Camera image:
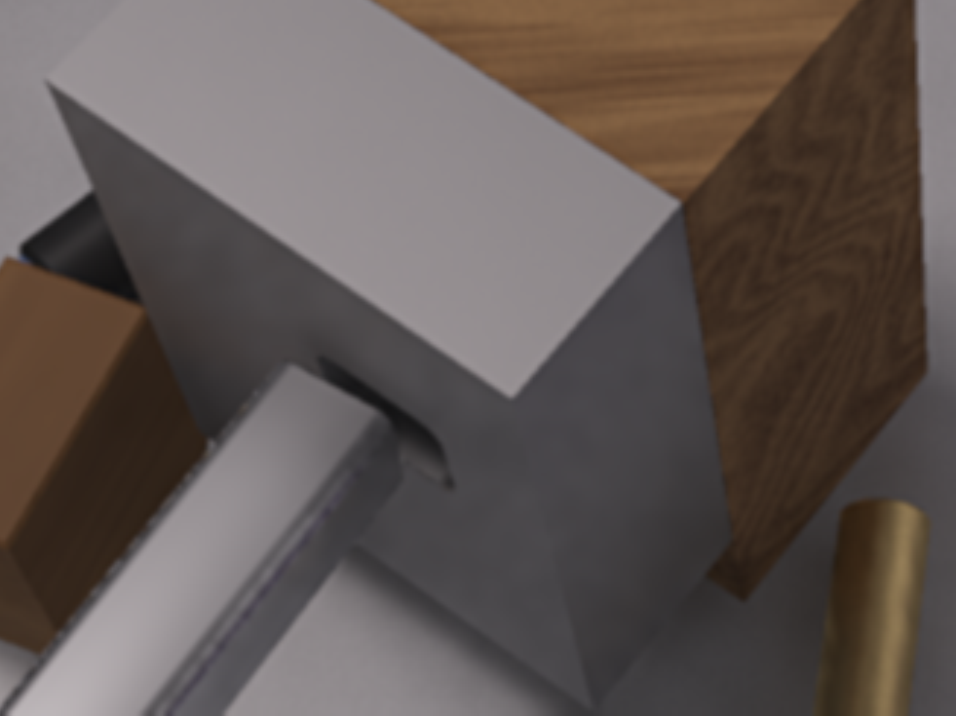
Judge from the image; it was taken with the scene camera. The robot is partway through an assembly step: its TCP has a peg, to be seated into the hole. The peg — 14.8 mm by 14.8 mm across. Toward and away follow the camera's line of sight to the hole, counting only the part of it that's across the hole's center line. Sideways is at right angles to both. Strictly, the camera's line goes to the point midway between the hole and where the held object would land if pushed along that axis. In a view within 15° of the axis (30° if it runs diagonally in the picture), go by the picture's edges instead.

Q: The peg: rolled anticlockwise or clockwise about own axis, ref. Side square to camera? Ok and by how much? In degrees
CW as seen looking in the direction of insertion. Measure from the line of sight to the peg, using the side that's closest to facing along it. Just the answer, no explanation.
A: Anticlockwise, 22 deg
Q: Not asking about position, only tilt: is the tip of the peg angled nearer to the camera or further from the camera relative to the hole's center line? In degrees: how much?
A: Further, 8 deg
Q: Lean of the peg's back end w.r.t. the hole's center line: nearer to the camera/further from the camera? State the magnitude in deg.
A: Nearer, 8 deg
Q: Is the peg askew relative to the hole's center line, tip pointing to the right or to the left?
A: Left
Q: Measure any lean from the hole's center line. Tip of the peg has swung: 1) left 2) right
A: 1
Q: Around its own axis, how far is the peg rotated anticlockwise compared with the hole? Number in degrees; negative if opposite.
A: 0
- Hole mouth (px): (386, 425)
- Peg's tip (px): (343, 420)
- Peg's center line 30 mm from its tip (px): (163, 647)
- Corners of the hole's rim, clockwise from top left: (315, 349), (436, 434), (456, 498), (339, 416)
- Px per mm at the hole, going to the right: 9.5
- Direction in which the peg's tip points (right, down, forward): [0.46, -0.66, 0.59]
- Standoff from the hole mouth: 2.7 mm
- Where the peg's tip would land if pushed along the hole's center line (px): (360, 401)
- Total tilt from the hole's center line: 9 deg
